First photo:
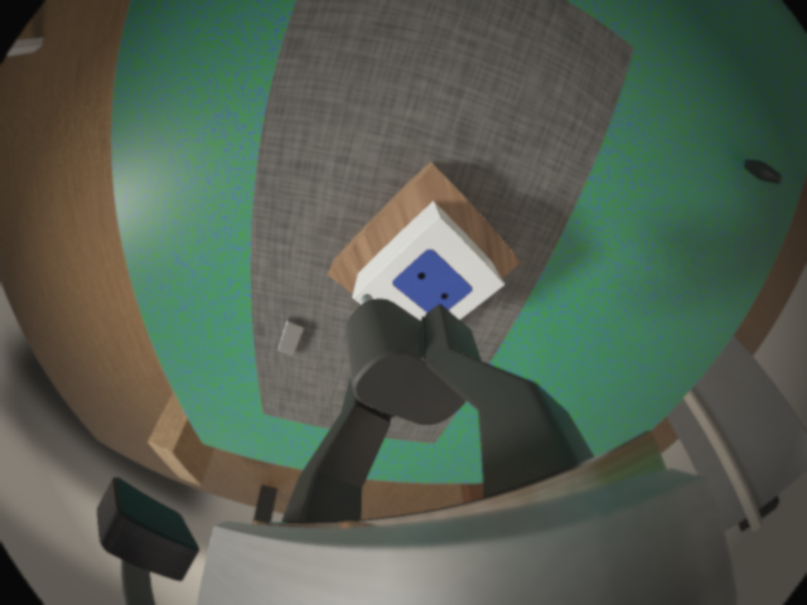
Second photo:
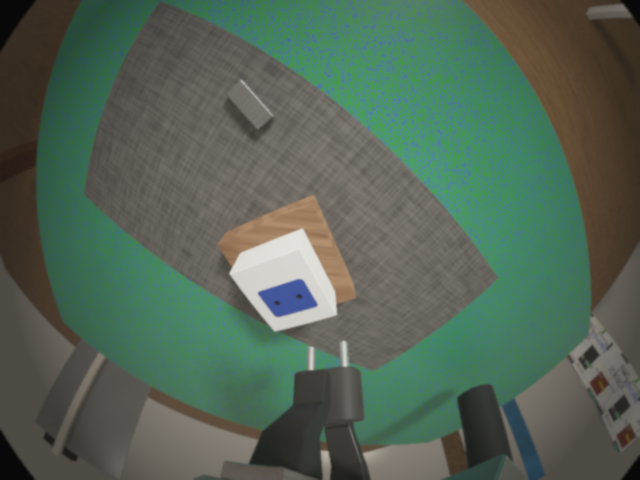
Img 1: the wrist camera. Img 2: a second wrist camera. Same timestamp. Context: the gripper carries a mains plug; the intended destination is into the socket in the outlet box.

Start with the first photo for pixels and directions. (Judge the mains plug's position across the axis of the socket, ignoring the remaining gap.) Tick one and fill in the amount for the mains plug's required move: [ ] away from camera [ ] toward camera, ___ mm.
Away from camera, 22 mm
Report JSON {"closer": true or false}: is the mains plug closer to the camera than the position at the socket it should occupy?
{"closer": true}
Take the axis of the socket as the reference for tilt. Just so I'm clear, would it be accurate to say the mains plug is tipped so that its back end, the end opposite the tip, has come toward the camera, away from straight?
Yes
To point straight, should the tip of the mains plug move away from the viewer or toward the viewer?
toward
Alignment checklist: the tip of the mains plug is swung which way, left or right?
left
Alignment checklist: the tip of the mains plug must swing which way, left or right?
right
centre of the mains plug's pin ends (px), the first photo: [386, 311]
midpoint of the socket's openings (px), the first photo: [433, 286]
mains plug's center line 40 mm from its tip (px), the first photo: [413, 387]
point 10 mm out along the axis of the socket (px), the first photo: [435, 296]
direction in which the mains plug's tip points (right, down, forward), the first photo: [-0.25, -0.48, 0.84]
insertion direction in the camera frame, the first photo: [-0.04, -0.56, 0.82]
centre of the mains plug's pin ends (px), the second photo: [326, 345]
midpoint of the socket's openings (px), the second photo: [287, 299]
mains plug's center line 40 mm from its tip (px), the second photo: [327, 416]
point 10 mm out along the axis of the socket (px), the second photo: [286, 309]
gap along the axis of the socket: 51 mm
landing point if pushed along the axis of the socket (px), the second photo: [325, 286]
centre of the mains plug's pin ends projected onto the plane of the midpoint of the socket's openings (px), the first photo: [390, 253]
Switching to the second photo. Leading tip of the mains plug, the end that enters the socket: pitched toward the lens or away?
Toward the lens
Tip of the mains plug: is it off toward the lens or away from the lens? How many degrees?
Toward the lens, 13°
